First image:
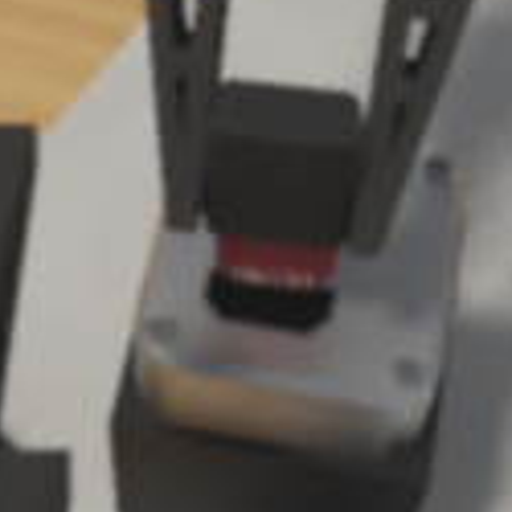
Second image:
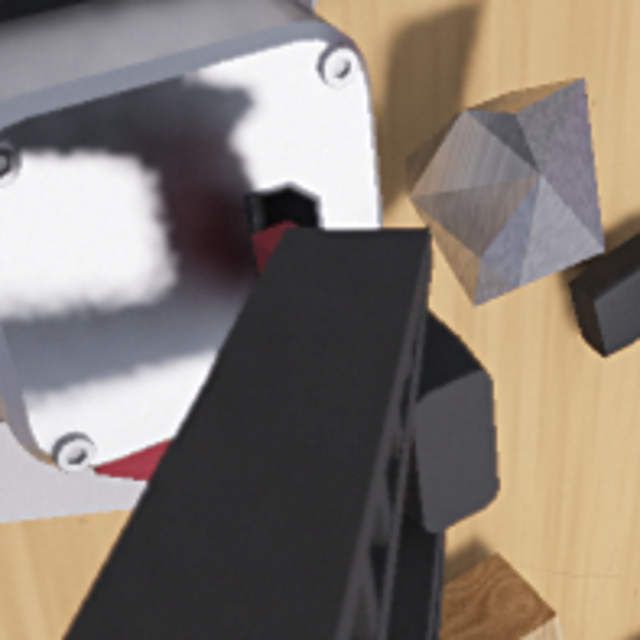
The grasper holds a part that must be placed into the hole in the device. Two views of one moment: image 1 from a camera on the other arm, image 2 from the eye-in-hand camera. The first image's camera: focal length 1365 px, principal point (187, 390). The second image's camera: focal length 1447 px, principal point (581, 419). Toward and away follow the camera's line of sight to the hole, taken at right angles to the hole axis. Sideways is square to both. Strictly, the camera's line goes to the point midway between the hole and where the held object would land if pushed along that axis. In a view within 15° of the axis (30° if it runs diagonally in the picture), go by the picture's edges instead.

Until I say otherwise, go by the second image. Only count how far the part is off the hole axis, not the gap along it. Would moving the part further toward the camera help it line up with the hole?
No
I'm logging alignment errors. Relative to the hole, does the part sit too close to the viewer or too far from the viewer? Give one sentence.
It sits too close to the viewer.
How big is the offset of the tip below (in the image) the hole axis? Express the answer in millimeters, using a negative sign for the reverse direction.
2.7
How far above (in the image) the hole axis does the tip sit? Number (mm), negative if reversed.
-2.7
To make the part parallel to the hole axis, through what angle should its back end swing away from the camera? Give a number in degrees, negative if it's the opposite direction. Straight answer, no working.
-1
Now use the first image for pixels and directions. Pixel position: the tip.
(274, 265)
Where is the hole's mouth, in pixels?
(267, 303)
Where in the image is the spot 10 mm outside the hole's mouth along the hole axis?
(271, 268)
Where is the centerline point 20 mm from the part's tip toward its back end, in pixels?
(280, 187)
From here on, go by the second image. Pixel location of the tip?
(291, 288)
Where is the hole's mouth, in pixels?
(291, 258)
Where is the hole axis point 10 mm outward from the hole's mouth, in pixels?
(331, 295)
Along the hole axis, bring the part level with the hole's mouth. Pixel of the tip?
(267, 265)
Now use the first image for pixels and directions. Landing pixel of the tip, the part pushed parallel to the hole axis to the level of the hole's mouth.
(272, 286)
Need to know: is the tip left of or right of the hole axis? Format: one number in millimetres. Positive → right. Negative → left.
0.4
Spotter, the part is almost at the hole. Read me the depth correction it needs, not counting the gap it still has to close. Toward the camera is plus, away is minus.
+3.2 mm
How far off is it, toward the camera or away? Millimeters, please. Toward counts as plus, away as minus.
-3.2 mm
